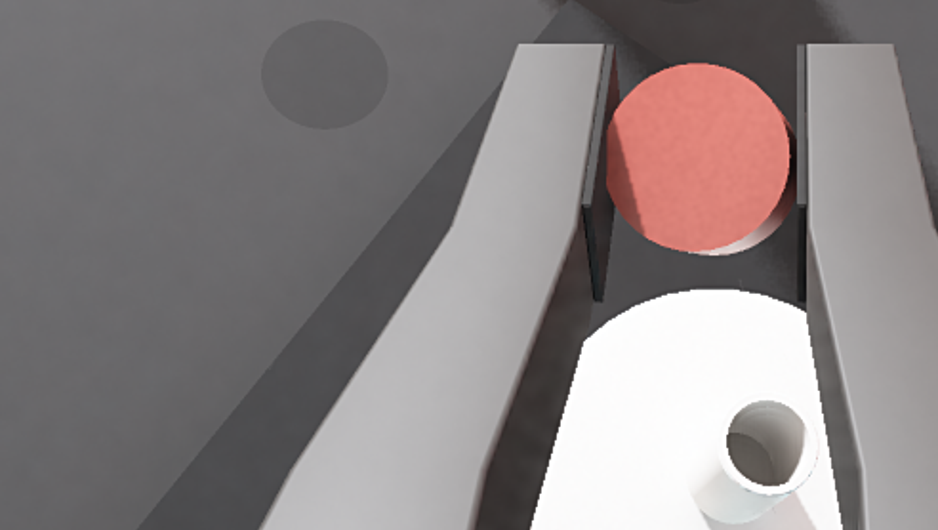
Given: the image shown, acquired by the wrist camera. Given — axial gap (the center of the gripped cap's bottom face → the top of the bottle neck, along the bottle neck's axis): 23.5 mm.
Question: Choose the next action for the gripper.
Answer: Swing the gripped cap's tail end 19.7° right and 18.4° up in the image, pivoting on its leading end. Move the gripped cap 11 mm right and 19 mm down in the image. Then push it straight on.
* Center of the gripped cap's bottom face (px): (715, 168)
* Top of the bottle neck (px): (768, 442)
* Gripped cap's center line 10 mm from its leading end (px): (699, 159)
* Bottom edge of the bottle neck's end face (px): (768, 496)
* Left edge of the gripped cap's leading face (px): (630, 161)
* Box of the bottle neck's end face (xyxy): [717, 390, 819, 496]
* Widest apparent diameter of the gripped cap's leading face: 173 px
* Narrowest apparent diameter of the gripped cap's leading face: 169 px
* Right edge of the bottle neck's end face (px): (819, 446)
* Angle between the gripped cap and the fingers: 47.6°
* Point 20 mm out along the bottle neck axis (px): (824, 393)
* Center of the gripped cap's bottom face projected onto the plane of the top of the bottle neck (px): (665, 253)
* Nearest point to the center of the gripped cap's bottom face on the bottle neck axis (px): (836, 383)
